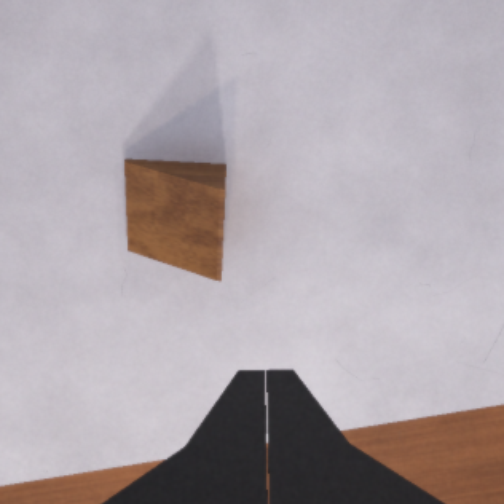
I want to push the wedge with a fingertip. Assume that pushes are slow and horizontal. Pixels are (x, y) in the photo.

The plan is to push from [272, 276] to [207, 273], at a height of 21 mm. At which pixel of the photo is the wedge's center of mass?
[187, 217]

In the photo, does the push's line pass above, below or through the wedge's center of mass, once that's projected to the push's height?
Below it

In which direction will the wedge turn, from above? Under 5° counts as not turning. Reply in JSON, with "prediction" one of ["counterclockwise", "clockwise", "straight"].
{"prediction": "clockwise"}
